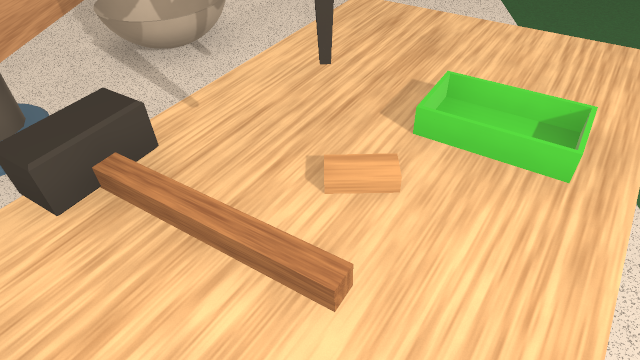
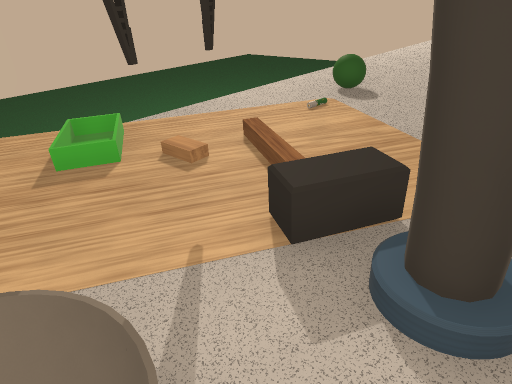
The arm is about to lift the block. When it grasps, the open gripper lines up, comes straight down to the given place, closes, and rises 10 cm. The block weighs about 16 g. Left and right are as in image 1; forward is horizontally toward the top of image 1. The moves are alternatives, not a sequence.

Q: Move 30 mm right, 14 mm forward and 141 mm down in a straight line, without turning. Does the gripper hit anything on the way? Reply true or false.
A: true

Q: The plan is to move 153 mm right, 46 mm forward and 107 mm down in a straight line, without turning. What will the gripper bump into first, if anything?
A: The tray

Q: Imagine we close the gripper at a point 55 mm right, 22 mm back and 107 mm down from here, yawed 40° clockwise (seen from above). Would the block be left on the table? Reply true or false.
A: true
